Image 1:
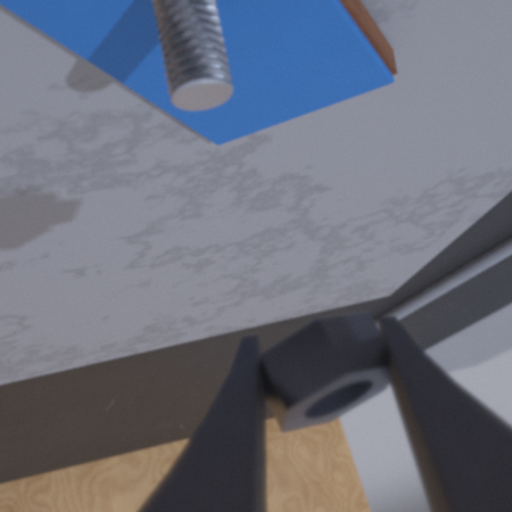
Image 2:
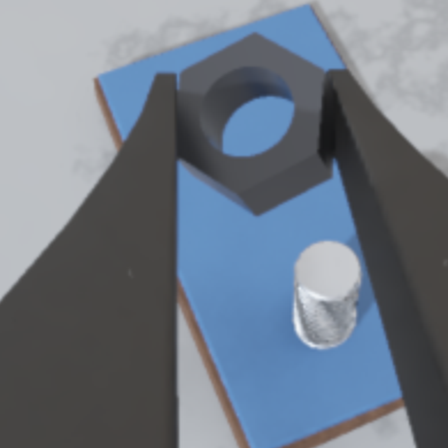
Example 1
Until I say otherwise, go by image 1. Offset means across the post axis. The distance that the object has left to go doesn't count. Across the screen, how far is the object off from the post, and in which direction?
8.5 mm to the right

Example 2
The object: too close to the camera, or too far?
Too close

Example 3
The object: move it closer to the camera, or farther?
Farther

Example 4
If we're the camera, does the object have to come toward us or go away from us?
away from us

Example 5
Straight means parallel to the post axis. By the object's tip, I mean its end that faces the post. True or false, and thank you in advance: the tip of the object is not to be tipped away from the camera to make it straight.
True

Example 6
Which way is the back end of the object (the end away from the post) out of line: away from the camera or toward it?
Toward it

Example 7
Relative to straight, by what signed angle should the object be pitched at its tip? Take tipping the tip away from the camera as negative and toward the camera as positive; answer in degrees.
+11°

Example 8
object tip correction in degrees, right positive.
14

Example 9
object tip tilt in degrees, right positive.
-14
